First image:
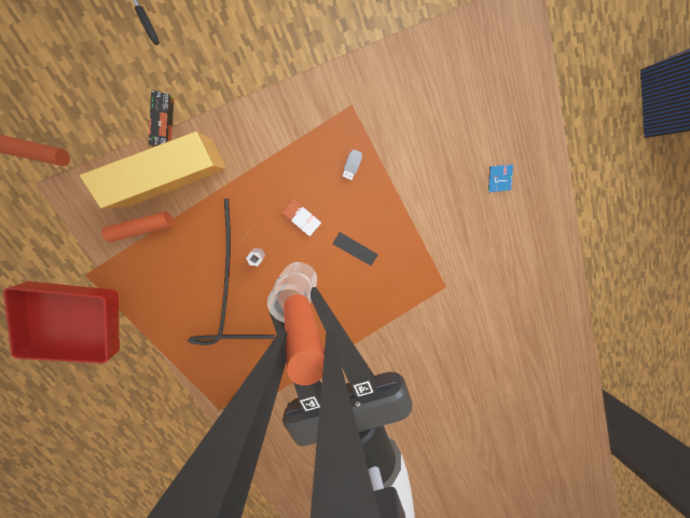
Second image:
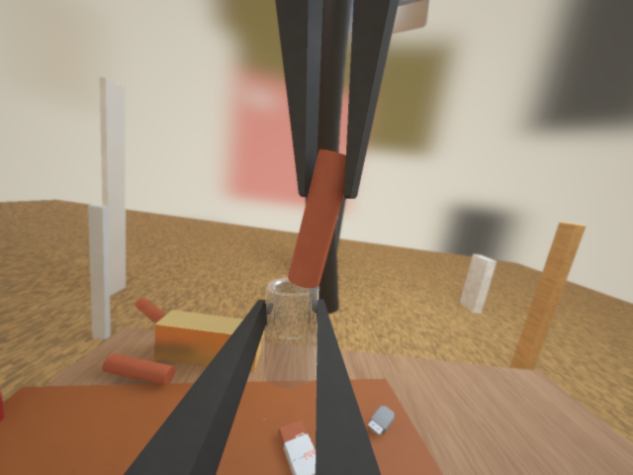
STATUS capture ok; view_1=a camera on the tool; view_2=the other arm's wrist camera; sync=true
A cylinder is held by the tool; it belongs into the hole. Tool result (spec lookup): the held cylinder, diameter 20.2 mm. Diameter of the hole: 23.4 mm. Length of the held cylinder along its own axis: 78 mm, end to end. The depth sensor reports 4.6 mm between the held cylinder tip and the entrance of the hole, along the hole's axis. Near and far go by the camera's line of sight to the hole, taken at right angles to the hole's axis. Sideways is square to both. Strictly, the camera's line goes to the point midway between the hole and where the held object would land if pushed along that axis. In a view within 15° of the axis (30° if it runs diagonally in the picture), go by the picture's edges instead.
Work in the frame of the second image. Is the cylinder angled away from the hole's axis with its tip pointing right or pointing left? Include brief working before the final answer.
Tip at (303, 280)
50 mm back along its center line: (323, 203)
If it were straight, that would be at (305, 200)
The difference has a component of 17.6 px right
At about 1.68 px/mm, that's 17.6 / 1.68 = 10.5 mm
Its back end leans asin(10.5 / 50) = 12° that way, so its tip points left
So: left
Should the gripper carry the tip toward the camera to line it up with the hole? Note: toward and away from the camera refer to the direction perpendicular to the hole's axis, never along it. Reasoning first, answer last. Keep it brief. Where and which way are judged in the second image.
The second image: tip at (303, 280), hole at (292, 285)
The first image: tip at (297, 306), hole at (288, 304)
Let g be the gap along the axis, d the offset away from the second image's camera, and s the offset to the right in the second image
s ≈ 6.7 mm
In the second image it looks 3.2 mm out along the axis: 0.94 g + 0.35 d - 0.01 s = 3.2
In the first image it looks -0.6 mm out along the axis: 0.45 g - 0.6 d - 0.67 s = -0.6
Solving: g = 4.6 mm, d = -3.0 mm
So: no
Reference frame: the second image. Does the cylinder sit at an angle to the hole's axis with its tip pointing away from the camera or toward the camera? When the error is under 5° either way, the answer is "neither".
neither
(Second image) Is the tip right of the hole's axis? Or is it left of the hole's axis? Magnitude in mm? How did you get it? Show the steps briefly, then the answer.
Tip at (303, 280), hole at (292, 285)
Gap along the axis ≈ 4.6 mm
Pushed straight in, it lands at (303, 287)
Its miss has a component of 10.5 px right
Scale that way ≈ 1.57 px/mm
Offset = 10.5 / 1.57 = 6.7 mm
So: 6.7 mm right
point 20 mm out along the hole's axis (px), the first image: (283, 315)
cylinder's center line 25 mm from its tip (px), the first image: (299, 320)
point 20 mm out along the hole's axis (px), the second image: (293, 255)
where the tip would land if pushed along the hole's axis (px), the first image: (297, 303)
